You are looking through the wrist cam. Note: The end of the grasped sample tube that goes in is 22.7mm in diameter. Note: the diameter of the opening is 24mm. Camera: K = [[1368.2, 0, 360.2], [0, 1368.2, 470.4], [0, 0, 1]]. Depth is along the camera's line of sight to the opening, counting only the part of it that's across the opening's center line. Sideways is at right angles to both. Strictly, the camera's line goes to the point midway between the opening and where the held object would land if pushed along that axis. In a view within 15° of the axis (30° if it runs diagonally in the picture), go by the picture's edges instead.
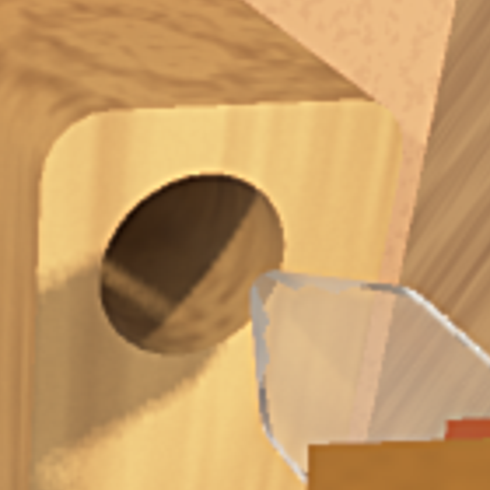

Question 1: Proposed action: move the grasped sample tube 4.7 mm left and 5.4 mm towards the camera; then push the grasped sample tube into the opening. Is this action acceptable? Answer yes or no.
Yes. It's already straight, so go ahead.
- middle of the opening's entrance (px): [194, 267]
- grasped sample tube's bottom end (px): [271, 291]
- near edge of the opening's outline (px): [135, 205]
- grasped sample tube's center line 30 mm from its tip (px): [398, 424]
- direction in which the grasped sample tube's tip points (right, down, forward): [-0.48, -0.55, 0.69]
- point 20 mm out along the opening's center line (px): [271, 352]
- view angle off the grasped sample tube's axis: 38.7 degrees
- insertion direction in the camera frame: [-0.50, -0.56, 0.66]
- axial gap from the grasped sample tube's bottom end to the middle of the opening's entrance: 6.4 mm
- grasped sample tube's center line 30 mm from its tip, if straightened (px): [403, 429]
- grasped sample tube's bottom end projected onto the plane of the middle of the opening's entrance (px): [247, 266]
